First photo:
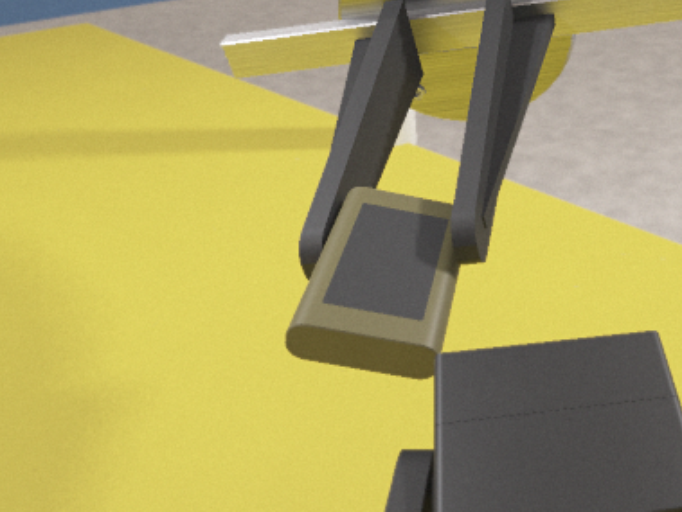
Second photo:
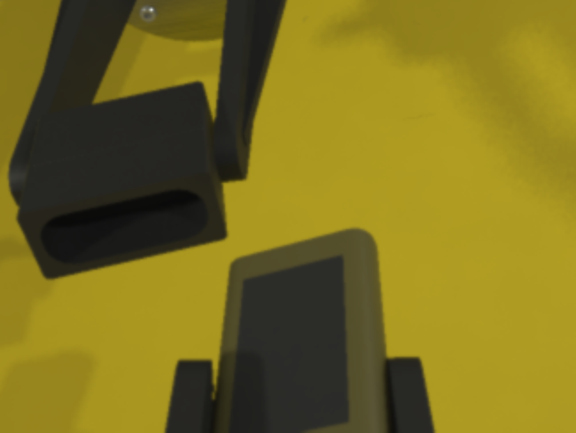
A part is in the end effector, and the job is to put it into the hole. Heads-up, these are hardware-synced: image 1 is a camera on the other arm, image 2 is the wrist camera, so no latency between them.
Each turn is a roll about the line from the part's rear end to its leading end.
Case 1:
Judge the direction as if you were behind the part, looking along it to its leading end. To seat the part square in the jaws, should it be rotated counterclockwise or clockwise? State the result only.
clockwise

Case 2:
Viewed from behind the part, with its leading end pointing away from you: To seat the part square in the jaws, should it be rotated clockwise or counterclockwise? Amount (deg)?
21° clockwise
